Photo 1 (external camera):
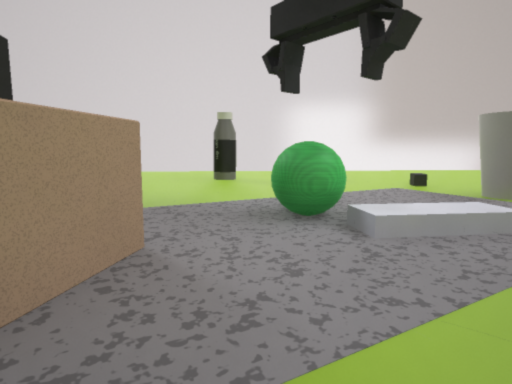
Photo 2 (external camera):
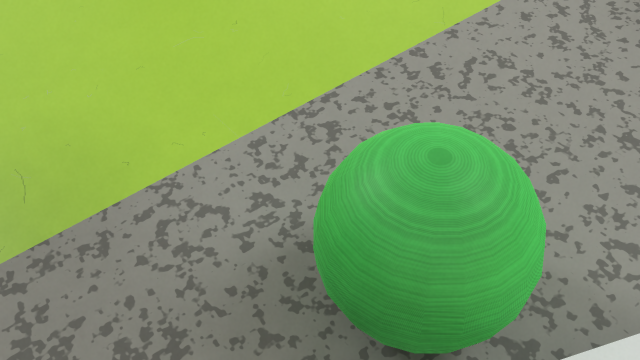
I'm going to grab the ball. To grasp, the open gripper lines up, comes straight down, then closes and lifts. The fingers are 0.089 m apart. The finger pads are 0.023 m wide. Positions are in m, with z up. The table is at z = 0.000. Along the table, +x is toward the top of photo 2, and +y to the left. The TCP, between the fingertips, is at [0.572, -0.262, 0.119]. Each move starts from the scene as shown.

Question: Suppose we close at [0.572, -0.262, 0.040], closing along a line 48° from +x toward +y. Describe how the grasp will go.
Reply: It slips out as the fingers close.

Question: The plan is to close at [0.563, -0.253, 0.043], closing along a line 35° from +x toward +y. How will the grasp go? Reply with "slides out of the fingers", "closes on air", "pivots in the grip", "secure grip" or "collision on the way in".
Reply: secure grip
